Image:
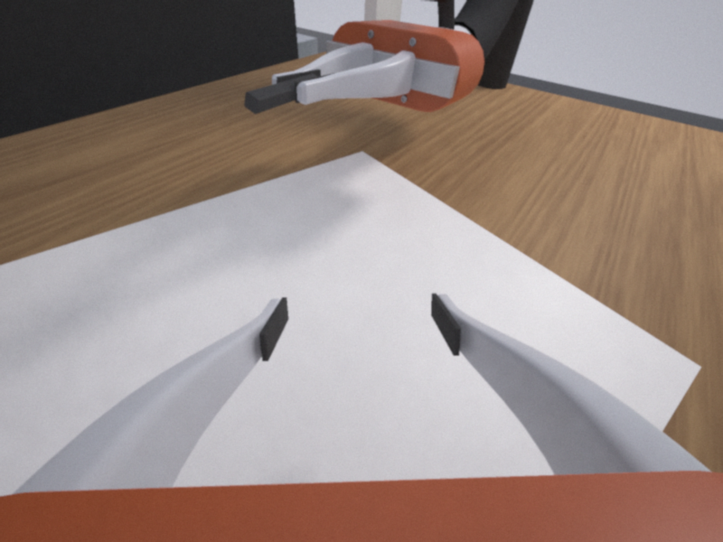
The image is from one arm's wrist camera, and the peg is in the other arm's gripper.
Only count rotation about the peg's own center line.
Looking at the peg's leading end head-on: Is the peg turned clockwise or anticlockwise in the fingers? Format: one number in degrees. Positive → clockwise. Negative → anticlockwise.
+20
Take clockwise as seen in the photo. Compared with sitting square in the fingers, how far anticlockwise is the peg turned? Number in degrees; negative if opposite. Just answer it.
-20
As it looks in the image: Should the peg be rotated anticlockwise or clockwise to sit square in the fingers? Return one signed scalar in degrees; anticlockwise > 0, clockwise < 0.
+20
